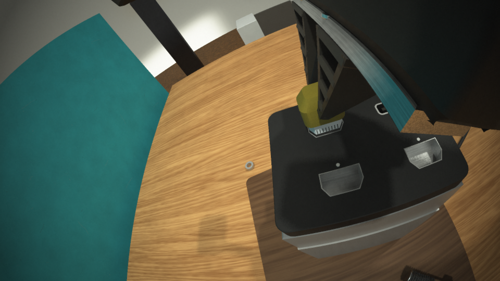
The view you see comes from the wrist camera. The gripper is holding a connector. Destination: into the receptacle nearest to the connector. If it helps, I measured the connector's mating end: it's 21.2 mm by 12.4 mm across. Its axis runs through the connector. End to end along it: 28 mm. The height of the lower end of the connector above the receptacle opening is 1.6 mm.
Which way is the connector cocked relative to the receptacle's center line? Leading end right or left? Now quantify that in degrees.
0 deg
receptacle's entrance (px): [325, 125]
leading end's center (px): [325, 123]
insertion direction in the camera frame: [0.44, 0.56, 0.70]
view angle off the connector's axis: 40 deg
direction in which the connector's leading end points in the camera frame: [0.44, 0.56, 0.70]
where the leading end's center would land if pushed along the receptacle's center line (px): [325, 125]
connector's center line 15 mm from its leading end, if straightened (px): [321, 106]
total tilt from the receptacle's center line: 1 deg
